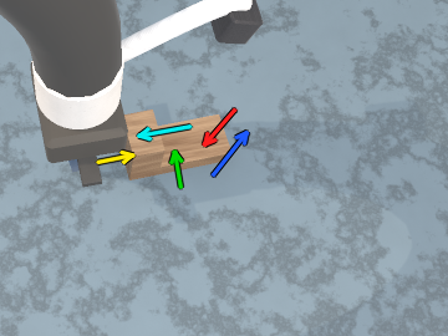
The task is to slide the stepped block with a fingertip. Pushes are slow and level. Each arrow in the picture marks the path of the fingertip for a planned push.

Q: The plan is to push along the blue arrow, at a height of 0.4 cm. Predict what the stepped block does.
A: It slides, and turns counterclockwise by about 15° (seen from above).
